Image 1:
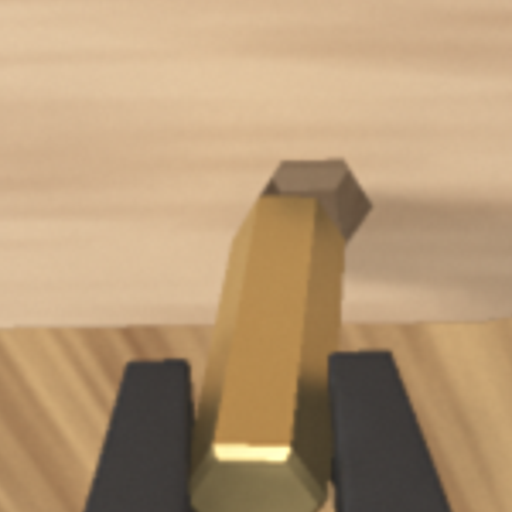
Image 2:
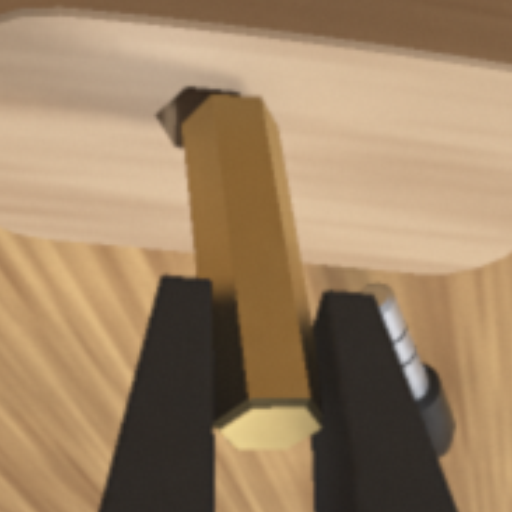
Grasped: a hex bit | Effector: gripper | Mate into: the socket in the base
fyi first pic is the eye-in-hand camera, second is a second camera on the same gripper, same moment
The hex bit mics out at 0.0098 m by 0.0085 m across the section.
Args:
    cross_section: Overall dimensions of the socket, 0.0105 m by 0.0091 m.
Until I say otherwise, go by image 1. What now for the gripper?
Tilt the hex bit's tail end 5° right, pivoting on its tip. Move the hex bit 2 mm right and 2 mm towards the camera. Then slide it straight in.
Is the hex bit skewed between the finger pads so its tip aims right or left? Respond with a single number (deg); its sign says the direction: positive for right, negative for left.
+6
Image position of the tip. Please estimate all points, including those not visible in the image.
(289, 237)
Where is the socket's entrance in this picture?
(312, 206)
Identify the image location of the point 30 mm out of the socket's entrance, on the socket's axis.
(329, 420)
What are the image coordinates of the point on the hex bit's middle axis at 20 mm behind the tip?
(271, 372)
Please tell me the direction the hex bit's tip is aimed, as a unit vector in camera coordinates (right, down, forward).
[0.12, -0.58, 0.81]
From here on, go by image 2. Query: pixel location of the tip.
(229, 121)
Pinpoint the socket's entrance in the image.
(206, 120)
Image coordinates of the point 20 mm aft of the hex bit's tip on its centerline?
(251, 284)
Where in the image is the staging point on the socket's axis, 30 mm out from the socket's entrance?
(204, 372)
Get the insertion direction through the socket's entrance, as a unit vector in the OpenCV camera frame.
[0.00, -0.82, 0.58]
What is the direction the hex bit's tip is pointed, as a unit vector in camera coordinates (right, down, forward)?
[-0.09, -0.82, 0.56]
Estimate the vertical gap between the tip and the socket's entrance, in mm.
2
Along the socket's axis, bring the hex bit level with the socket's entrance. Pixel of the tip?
(229, 109)
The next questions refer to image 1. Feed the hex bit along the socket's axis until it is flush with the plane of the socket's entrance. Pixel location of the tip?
(288, 227)
